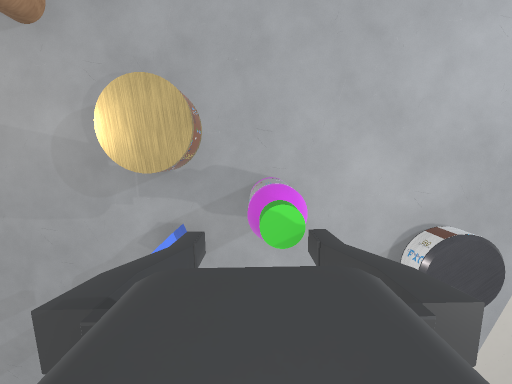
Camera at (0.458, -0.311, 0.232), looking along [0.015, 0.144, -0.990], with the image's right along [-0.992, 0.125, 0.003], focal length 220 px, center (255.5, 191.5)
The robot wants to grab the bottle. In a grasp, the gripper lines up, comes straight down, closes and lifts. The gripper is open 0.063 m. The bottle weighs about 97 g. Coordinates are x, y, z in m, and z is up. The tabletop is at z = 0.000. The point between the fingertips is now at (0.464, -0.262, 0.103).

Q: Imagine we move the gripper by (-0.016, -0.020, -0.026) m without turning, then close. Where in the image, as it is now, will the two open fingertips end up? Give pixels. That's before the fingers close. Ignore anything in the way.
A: (231, 199) and (319, 197)

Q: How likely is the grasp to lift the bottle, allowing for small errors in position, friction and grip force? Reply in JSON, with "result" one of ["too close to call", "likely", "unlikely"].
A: {"result": "too close to call"}

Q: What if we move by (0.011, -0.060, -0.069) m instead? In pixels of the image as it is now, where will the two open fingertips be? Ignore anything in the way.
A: (199, 150) and (270, 149)

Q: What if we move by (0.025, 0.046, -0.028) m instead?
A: (190, 290) and (272, 288)

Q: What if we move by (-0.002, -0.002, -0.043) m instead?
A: (219, 220) and (297, 218)

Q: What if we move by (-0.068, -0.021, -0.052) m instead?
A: (296, 185) and (372, 184)

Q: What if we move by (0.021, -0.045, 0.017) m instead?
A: (143, 175) and (266, 173)

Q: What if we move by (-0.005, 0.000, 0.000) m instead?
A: (213, 241) and (316, 239)

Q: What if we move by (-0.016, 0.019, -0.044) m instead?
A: (239, 241) and (316, 240)

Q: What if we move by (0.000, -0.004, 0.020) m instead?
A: (195, 248) and (316, 246)
